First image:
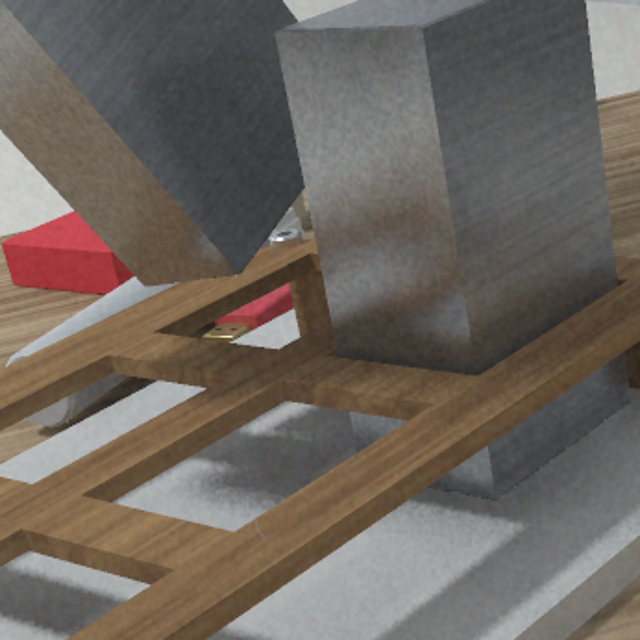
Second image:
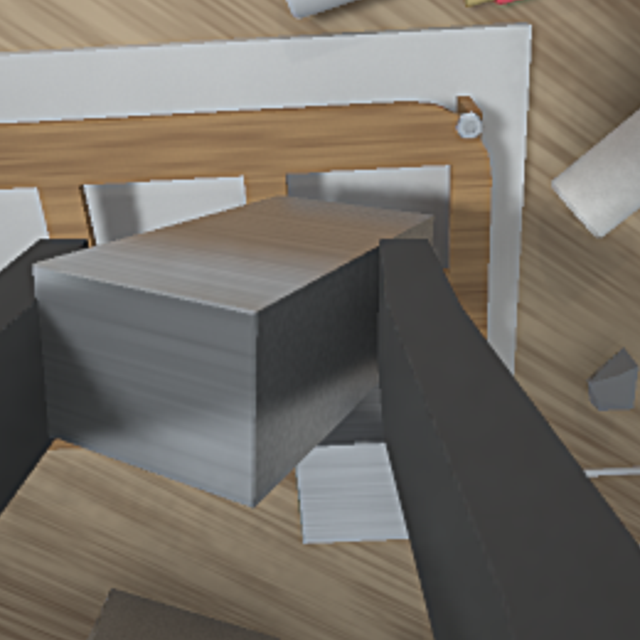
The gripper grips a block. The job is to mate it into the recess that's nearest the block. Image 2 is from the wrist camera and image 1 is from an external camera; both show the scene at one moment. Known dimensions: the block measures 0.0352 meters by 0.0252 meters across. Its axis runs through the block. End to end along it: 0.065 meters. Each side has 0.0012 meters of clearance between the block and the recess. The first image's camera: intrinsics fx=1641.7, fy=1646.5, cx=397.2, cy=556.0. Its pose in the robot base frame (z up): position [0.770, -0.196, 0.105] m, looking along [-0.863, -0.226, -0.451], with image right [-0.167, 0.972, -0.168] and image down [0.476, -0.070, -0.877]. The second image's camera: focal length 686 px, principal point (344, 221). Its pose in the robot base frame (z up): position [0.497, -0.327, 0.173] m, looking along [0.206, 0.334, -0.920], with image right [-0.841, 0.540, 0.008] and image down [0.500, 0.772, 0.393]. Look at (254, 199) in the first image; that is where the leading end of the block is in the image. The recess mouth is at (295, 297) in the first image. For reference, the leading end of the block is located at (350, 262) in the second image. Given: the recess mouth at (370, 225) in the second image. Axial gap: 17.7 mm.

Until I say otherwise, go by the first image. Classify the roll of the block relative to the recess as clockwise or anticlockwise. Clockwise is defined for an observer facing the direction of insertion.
clockwise
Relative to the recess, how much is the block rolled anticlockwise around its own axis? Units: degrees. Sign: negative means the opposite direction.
-3
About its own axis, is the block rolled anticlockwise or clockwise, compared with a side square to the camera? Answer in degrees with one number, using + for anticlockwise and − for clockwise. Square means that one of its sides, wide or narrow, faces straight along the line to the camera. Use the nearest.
+31
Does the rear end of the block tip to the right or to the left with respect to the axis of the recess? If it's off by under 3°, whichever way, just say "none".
left
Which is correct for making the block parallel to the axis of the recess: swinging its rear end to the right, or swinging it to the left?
right
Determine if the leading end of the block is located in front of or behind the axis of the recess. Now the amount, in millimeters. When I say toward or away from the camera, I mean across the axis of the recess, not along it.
3.9 mm in front
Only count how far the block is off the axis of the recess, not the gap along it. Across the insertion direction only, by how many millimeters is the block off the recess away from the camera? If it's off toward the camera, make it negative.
-3.9 mm
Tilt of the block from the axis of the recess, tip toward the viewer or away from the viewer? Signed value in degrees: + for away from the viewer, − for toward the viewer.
+9
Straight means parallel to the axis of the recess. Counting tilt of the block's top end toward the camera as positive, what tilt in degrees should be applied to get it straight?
-9°
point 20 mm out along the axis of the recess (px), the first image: (270, 174)
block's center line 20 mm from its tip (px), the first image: (169, 98)
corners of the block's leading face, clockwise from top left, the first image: (265, 131), (364, 108), (240, 275), (146, 288)
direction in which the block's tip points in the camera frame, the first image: [0.57, 0.62, 0.54]
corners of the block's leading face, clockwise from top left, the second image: (279, 194), (434, 215), (426, 335), (277, 304)
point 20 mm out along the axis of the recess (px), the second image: (374, 263)
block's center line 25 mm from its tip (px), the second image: (292, 295)
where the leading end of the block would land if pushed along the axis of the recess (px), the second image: (349, 229)
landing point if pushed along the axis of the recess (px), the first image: (277, 308)
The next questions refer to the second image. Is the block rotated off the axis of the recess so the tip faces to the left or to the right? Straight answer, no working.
right
